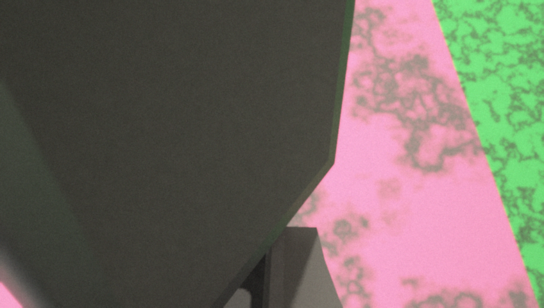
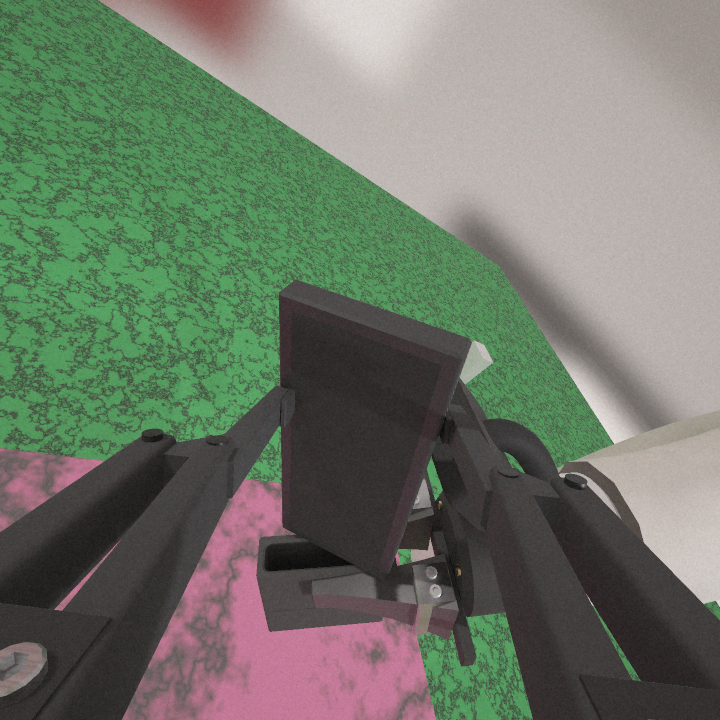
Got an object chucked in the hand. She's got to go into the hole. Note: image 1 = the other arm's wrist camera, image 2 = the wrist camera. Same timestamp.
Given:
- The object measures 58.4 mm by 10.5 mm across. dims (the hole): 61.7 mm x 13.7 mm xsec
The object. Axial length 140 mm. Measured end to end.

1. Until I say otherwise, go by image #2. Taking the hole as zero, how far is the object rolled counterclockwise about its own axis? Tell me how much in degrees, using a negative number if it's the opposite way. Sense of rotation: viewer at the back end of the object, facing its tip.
-30
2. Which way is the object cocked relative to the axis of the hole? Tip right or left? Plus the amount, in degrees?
3 degrees left
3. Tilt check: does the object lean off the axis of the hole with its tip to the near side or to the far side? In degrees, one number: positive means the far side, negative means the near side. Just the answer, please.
0
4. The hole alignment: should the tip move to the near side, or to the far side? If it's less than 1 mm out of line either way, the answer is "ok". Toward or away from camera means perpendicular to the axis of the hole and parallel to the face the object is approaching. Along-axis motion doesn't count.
Near side
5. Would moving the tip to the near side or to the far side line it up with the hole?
Near side
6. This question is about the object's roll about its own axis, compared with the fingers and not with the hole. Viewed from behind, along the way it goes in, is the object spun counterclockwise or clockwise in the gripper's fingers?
clockwise
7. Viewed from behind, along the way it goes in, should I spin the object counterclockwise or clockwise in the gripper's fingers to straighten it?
counterclockwise
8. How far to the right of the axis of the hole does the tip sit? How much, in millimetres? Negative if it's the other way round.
4.5
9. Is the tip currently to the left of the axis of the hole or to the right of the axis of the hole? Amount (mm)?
4.5 mm right
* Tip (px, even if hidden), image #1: (239,245)
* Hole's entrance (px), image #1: (231,234)
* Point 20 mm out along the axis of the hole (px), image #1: (222,152)
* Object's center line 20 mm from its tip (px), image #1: (230,162)
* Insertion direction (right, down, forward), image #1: [0.00, 0.79, 0.61]
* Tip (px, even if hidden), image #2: (336,544)
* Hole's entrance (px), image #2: (327,552)
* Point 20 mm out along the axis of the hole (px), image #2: (327,532)
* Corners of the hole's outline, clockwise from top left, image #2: (265,542), (385,534), (389,561), (263,570)
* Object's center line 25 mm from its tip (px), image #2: (340,518)
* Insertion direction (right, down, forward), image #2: [-0.06, 0.77, 0.64]
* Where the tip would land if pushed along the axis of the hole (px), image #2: (336,547)
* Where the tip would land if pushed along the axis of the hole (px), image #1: (240,254)
